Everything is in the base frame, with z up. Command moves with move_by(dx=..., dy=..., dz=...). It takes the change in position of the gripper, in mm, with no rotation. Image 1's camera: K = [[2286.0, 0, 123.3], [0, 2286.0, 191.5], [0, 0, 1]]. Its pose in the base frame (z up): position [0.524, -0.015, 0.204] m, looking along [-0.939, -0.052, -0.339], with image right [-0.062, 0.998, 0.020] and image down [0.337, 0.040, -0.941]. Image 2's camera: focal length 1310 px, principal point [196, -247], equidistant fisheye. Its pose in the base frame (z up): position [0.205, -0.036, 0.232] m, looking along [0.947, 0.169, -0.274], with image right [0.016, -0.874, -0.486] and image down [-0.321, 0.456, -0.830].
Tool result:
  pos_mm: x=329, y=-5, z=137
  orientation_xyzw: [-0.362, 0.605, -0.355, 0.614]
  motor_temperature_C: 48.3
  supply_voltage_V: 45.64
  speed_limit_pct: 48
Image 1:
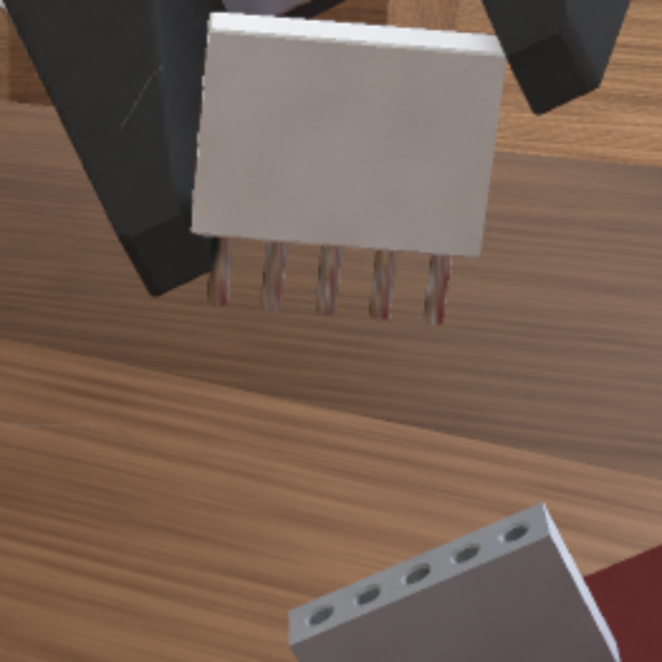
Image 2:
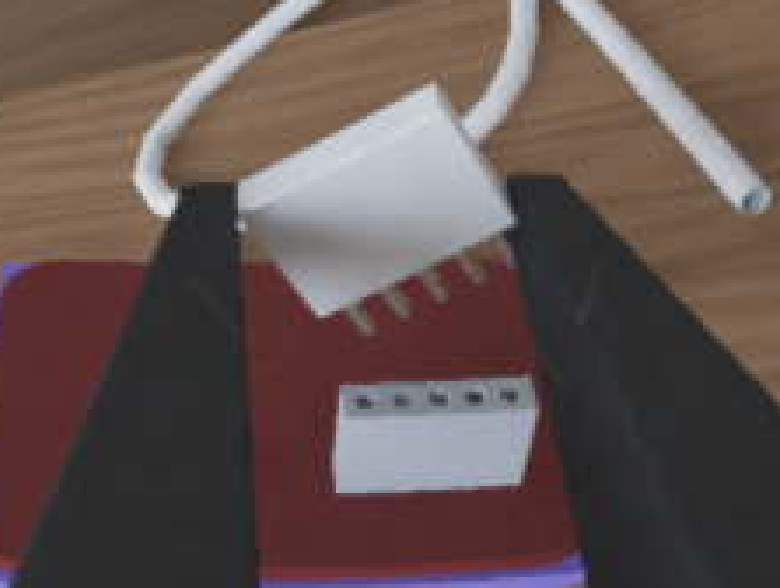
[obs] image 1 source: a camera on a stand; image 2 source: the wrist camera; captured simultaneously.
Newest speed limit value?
48%
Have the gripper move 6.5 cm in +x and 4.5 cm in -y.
move_by(dx=65, dy=-45, dz=0)
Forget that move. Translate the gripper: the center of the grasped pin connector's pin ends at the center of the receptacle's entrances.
move_by(dx=6, dy=10, dz=-24)
